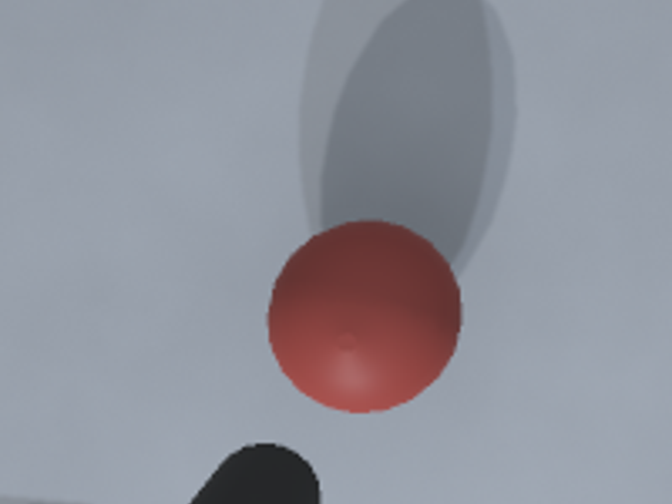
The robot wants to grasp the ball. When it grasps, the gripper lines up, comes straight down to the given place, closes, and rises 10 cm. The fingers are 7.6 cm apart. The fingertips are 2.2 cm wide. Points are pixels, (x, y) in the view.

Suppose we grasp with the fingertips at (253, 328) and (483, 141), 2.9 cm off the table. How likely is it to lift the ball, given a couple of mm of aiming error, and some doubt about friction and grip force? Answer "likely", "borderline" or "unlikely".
borderline
